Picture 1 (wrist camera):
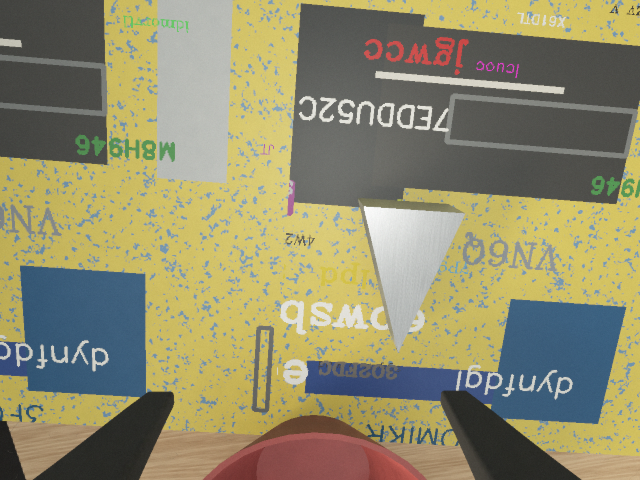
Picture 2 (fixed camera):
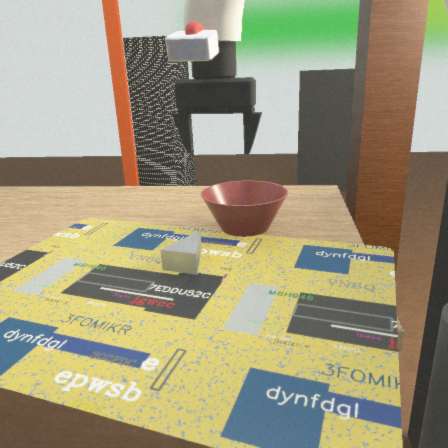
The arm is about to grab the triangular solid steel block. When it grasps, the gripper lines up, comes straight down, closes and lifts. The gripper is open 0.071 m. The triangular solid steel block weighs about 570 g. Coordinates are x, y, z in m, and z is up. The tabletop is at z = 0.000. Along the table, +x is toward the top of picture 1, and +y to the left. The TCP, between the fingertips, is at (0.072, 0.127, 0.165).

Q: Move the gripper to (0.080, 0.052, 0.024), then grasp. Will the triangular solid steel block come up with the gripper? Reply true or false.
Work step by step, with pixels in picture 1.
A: Open fingertips: (379, 243) and (506, 243)
Their height above the table: 0.024 m
Way in: a finger hits the triangular solid steel block at (373, 250).
Answer: false
